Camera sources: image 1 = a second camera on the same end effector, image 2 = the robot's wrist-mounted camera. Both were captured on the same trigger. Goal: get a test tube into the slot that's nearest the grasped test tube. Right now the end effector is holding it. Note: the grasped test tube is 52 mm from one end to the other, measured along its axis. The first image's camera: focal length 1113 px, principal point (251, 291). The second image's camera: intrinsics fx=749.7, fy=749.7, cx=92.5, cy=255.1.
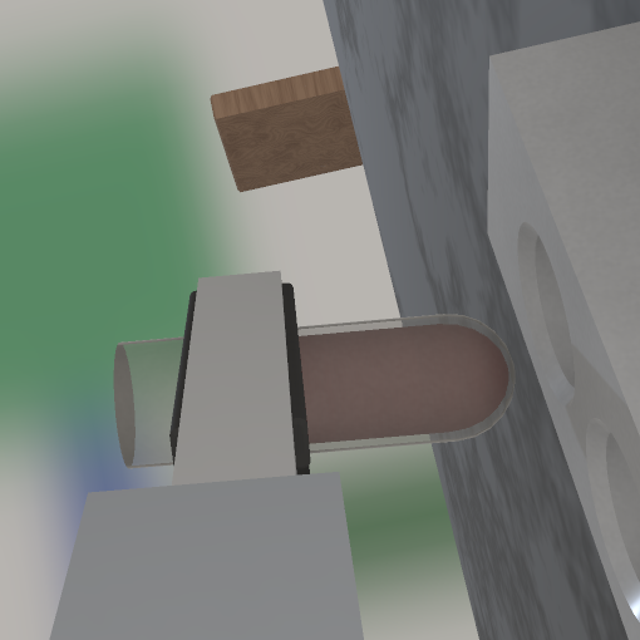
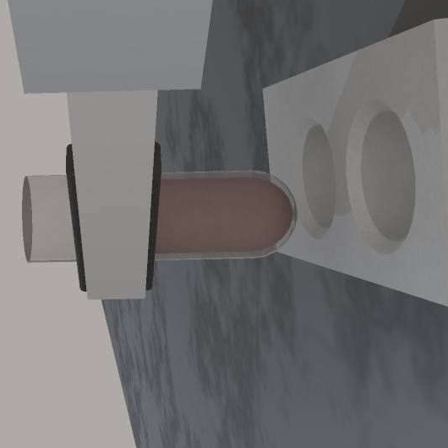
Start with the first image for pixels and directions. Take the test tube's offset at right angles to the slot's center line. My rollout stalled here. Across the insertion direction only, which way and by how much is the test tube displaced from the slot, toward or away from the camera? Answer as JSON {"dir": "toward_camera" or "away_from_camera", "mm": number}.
{"dir": "away_from_camera", "mm": 3.6}
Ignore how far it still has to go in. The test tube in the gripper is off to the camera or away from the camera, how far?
Away from the camera, 3.6 mm.
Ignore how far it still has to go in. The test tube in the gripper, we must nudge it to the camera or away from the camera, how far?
To the camera, 3.6 mm.
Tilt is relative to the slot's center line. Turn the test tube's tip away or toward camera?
toward
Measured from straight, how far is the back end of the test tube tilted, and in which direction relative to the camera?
2°, toward the camera
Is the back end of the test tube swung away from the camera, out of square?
No
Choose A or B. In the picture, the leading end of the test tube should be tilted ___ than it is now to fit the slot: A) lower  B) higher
B
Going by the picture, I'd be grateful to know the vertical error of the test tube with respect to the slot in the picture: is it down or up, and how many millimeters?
Down, 6.5 mm
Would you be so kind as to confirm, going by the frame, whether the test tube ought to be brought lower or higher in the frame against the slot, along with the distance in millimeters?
Higher, 6.5 mm
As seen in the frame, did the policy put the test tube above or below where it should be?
Below
